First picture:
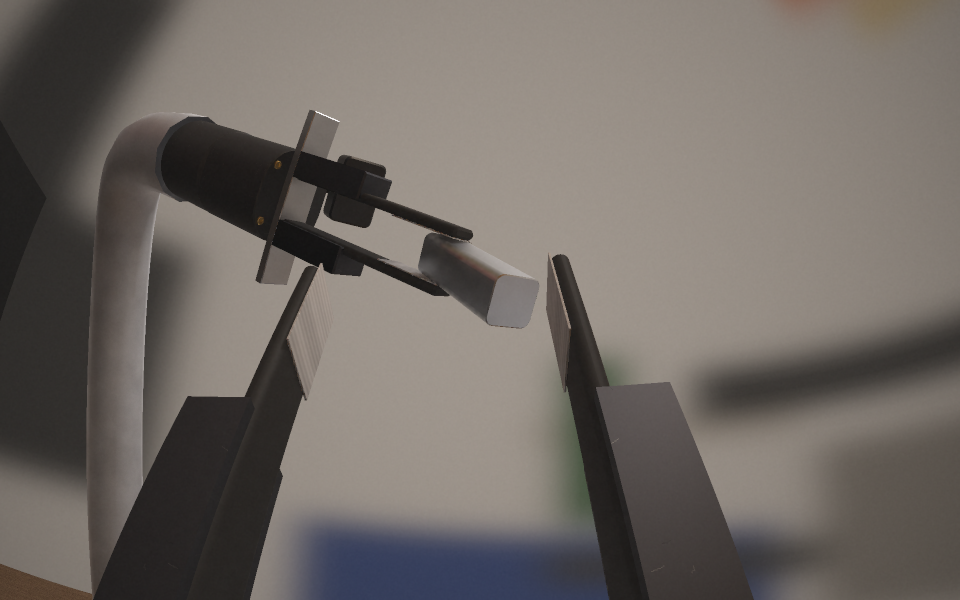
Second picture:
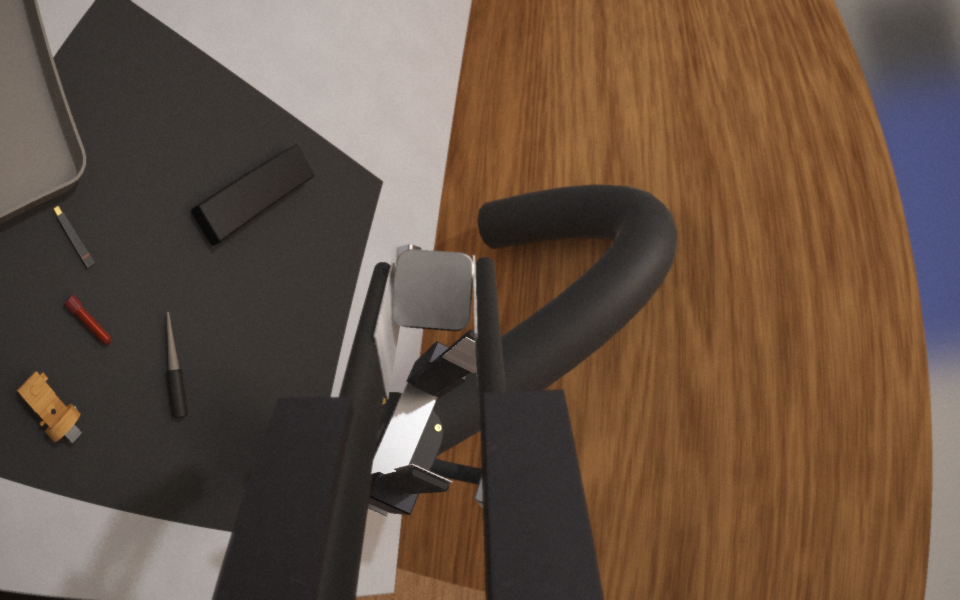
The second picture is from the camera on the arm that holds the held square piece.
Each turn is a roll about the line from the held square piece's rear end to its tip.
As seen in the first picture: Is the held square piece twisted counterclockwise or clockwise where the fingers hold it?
counterclockwise
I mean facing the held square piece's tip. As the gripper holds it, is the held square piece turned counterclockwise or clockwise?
counterclockwise
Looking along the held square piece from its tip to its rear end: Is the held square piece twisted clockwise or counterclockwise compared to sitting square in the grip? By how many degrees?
7° counterclockwise
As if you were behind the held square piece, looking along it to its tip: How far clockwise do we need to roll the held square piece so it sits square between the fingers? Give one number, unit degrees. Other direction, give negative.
-7
